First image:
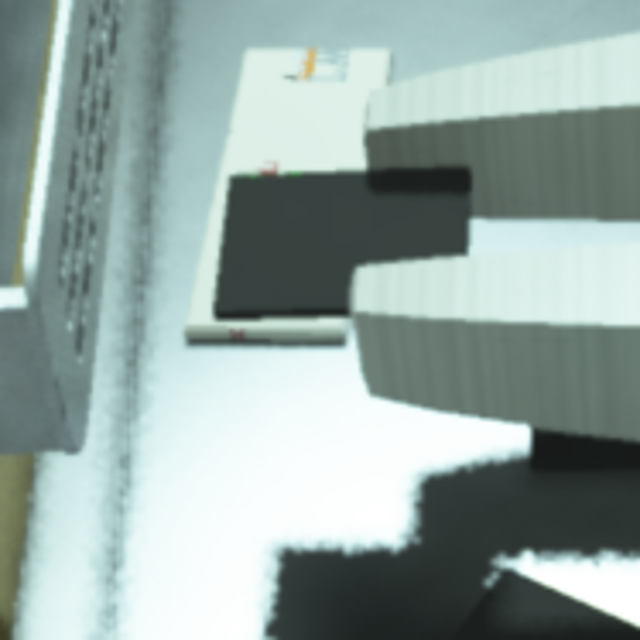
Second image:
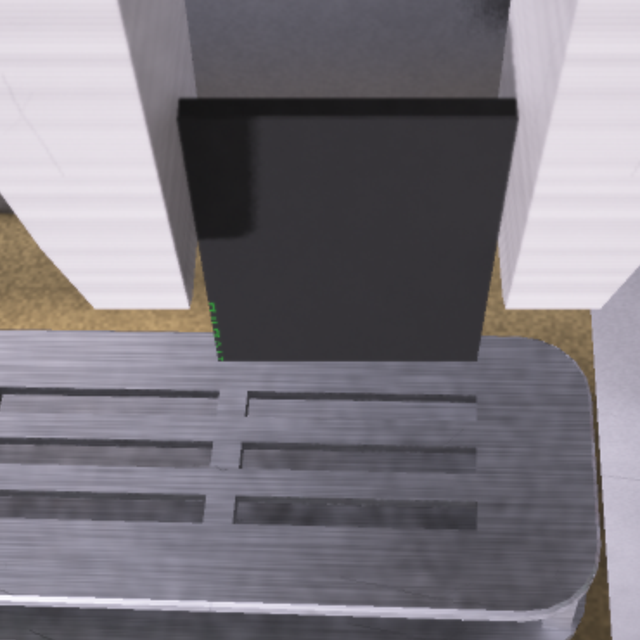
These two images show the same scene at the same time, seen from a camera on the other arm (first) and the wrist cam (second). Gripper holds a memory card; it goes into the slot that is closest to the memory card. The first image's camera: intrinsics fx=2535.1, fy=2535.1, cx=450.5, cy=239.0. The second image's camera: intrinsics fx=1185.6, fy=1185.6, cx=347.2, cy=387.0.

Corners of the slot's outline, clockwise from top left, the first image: (82,174), (87,193), (71,329), (66,311)
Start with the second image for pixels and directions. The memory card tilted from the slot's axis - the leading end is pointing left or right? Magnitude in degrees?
Left, 3.2 degrees
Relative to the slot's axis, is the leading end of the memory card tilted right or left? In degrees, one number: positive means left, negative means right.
3.2
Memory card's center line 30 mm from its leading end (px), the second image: (347,126)
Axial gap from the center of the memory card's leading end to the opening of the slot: 18 mm
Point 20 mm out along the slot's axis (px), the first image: (231,239)
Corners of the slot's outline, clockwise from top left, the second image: (241,441), (476,446), (476,474), (238,468)
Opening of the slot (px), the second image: (357,457)
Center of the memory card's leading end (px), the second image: (347,353)
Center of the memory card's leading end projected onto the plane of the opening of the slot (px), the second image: (357,448)
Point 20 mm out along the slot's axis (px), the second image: (347,354)
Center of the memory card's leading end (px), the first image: (221,246)
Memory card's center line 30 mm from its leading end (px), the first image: (453,238)
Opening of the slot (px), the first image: (77,250)
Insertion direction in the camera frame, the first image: [-1.00, 0.07, 0.03]
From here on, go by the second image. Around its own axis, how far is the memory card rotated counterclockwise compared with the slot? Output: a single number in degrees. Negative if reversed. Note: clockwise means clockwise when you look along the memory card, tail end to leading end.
3.1
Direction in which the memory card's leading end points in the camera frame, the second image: [0.00, 0.52, 0.85]
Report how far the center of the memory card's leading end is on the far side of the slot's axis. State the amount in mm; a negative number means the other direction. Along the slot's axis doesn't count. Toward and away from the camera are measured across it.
1
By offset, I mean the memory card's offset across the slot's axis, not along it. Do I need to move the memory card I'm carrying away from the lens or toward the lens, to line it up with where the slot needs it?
I need to move it toward the lens.
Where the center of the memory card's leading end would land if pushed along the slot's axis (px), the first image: (78,256)
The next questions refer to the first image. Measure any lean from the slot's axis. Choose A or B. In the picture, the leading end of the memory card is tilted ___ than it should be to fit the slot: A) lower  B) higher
B
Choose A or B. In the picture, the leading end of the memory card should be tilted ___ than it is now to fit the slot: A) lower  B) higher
A
